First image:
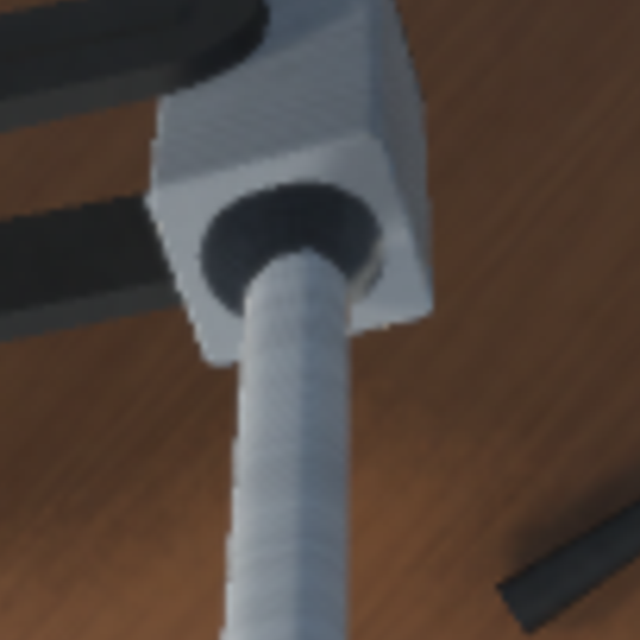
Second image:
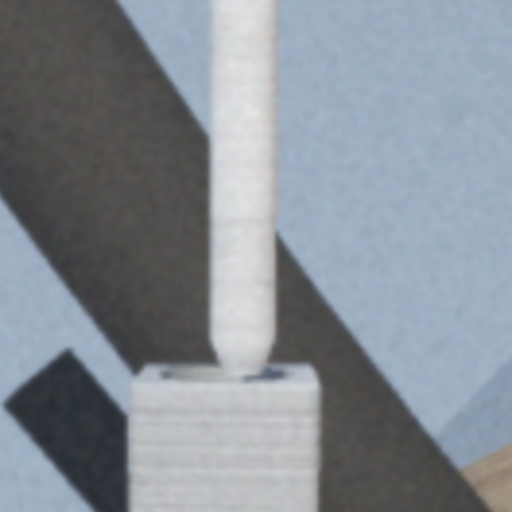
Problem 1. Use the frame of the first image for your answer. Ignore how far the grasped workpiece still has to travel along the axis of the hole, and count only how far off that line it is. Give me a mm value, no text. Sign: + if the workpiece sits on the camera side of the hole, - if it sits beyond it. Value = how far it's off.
-1.7
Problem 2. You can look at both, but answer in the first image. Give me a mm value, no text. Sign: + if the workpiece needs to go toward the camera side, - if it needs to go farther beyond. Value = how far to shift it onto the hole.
1.7
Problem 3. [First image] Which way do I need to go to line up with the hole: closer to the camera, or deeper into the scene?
Closer to the camera.
